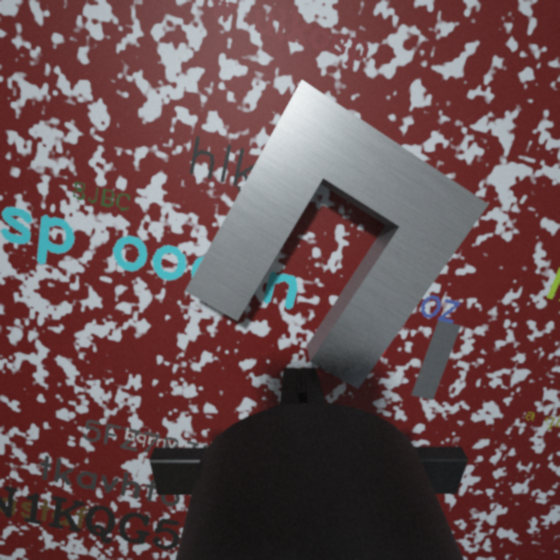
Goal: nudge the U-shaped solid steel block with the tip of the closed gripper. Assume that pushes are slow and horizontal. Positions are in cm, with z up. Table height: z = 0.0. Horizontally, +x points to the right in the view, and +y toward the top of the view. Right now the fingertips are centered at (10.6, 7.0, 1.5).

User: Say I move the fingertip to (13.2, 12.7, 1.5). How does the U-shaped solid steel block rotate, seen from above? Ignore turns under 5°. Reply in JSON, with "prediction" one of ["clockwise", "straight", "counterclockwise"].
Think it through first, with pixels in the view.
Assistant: The push goes from (299, 375) to (354, 265).
In the view, it goes mostly up.
The center of mass is at (336, 235).
The push's line passes right of the center of mass.
Pushing up, right of the center of mass, turns it counterclockwise.
Answer: {"prediction": "counterclockwise"}
